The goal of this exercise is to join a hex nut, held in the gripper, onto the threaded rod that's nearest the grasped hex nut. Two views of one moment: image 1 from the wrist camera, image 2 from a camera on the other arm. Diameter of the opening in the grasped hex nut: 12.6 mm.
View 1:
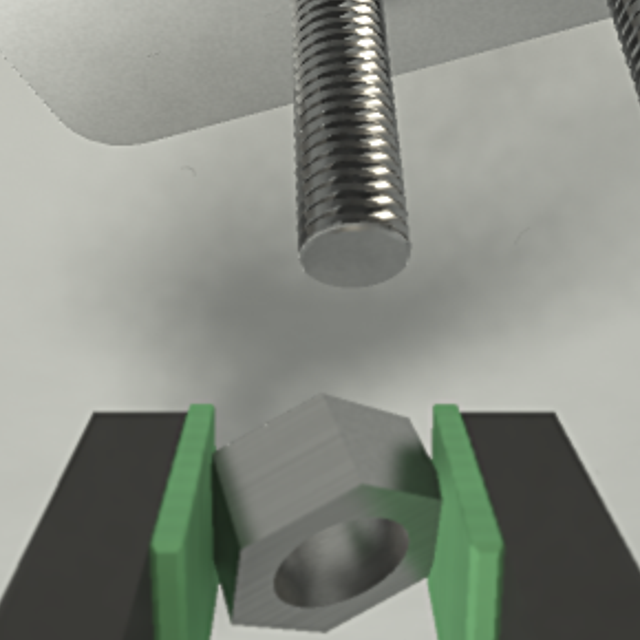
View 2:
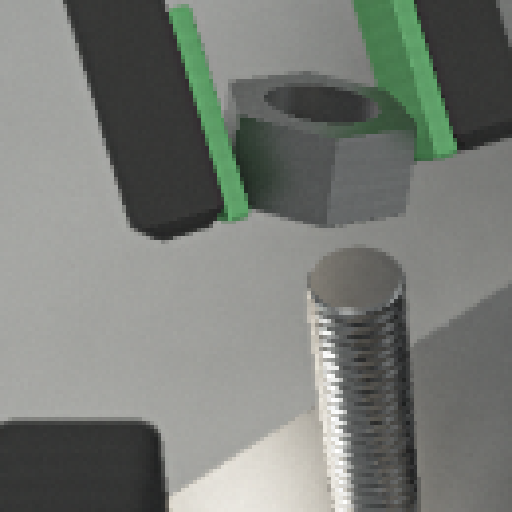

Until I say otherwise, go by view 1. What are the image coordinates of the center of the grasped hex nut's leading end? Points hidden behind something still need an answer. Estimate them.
(305, 471)
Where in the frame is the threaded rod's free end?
(355, 260)
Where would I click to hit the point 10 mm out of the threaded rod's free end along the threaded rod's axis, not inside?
(361, 346)
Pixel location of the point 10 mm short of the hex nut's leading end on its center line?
(341, 562)
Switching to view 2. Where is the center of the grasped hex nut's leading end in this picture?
(310, 190)
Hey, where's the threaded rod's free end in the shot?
(355, 277)
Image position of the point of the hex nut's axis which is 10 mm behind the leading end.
(321, 105)
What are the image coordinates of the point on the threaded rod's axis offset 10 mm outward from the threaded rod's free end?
(349, 214)
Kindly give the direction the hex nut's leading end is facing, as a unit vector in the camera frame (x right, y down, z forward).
[-0.13, 0.94, 0.31]
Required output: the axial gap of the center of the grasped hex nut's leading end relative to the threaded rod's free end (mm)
20.1
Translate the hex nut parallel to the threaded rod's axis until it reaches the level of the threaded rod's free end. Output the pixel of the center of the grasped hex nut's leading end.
(324, 322)
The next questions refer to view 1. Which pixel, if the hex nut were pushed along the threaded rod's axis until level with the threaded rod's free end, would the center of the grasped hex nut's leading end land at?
(300, 290)
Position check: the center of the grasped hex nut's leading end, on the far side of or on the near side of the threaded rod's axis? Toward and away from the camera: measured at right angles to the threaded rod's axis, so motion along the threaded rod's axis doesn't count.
Far side
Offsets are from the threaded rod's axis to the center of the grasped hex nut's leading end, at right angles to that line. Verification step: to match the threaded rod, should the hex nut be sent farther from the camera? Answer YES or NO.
NO
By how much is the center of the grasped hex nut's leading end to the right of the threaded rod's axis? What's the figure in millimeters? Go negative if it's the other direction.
-5.9
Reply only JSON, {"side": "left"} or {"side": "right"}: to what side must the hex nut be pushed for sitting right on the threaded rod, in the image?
{"side": "right"}
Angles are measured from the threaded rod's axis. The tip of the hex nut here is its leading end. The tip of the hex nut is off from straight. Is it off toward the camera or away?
away
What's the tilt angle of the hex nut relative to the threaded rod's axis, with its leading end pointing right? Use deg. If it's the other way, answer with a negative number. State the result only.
-17
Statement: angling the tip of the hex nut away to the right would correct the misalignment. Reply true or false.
true
